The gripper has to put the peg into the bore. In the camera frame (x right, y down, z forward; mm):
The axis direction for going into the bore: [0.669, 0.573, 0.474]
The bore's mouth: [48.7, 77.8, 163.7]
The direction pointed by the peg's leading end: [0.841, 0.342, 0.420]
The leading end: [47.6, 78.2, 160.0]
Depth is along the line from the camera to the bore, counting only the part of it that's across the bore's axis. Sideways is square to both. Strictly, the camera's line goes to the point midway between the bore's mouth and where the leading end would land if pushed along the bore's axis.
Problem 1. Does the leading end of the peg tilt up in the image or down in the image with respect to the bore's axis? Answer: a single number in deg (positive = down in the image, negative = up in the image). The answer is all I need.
-15.5

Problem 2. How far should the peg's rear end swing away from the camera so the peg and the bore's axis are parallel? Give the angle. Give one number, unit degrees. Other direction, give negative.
-6.8

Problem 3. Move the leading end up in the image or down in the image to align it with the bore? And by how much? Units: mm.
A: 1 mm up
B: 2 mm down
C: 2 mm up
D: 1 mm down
C

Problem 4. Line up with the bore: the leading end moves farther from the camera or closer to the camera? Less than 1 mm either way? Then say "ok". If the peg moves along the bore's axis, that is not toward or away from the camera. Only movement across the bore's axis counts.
farther
